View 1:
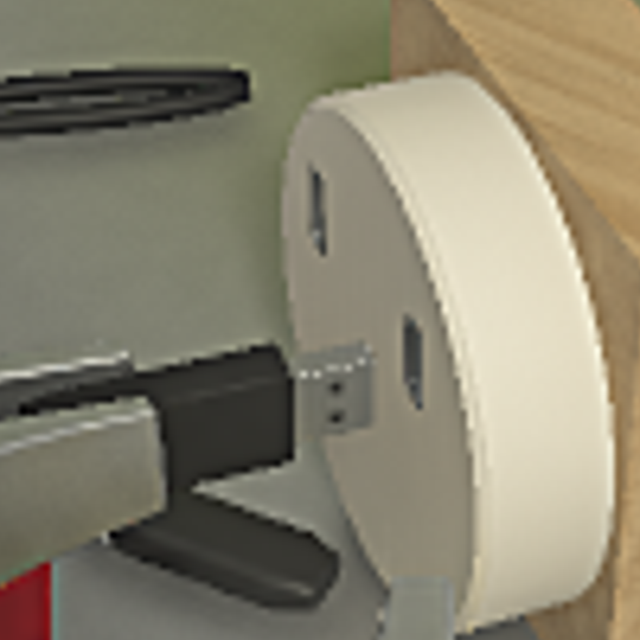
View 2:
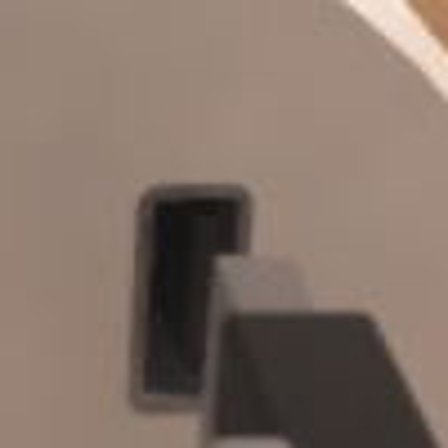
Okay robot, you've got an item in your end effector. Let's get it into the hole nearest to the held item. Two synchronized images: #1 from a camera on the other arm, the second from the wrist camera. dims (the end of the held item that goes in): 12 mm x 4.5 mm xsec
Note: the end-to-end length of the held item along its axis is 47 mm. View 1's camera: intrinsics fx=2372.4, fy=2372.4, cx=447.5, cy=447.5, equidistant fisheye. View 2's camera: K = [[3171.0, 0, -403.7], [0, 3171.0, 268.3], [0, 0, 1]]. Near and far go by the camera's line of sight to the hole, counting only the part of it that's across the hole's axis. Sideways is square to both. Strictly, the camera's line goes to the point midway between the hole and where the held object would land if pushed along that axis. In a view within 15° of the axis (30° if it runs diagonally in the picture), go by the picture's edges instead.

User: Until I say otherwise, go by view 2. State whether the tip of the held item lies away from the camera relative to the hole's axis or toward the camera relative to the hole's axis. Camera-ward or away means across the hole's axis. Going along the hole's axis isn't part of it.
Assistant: away
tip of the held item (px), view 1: [370, 383]
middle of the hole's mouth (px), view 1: [413, 361]
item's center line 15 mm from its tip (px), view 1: [265, 407]
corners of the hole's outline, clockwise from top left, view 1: [407, 315], [420, 336], [419, 406], [406, 385]
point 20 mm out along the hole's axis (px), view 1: [275, 394]
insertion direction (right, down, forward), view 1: [0.92, -0.24, 0.30]
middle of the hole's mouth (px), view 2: [190, 300]
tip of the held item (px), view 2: [246, 357]
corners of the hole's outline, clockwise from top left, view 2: [152, 198], [239, 196], [227, 399], [141, 401]
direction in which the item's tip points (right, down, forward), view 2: [0.03, -0.38, 0.92]
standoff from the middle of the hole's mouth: 7 mm
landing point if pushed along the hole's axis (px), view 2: [221, 307]
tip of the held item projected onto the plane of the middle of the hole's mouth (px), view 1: [418, 371]
